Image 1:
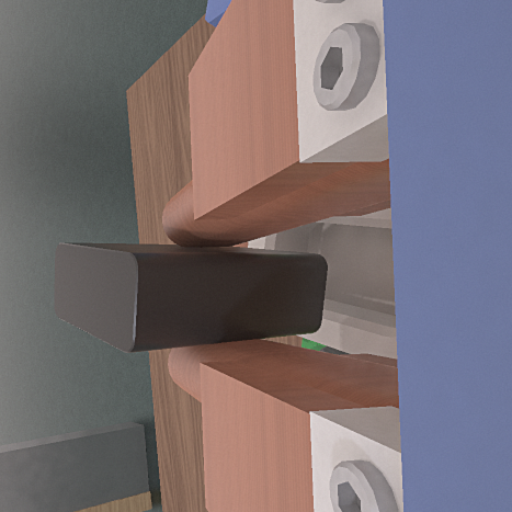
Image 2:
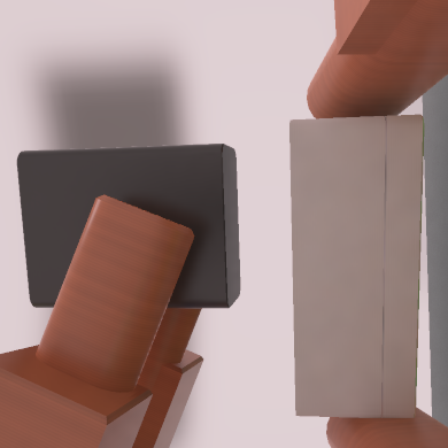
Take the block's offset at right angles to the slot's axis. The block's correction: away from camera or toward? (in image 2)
Toward the camera.

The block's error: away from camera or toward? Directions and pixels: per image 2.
Away from the camera.

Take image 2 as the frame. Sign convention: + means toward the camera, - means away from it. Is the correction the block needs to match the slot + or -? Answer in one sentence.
The correction is +.

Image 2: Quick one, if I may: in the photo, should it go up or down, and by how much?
Down, 8.2 mm

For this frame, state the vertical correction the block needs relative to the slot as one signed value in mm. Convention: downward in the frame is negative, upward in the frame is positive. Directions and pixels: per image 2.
-8.2 mm

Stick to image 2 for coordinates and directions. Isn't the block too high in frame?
Yes
